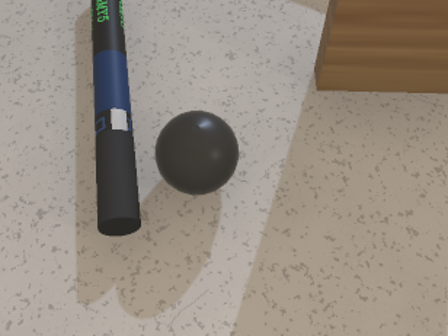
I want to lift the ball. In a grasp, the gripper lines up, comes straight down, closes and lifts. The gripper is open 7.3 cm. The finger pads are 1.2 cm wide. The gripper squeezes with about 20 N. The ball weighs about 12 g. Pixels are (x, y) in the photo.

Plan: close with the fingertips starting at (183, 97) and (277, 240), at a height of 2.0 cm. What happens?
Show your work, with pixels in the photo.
Way in: clear.
The fingers overlap it by 1.4 cm from their tips.
Width at the pads: 3.1 cm
Once gripped, the pads press on it about 15° from head-on.
Weight: about 12 g
Center of mass: (197, 152), 0.7 cm horizontally from the middle of where it's gripped
The pads can hold that.
Answer: It's held firmly, and lifts cleanly.
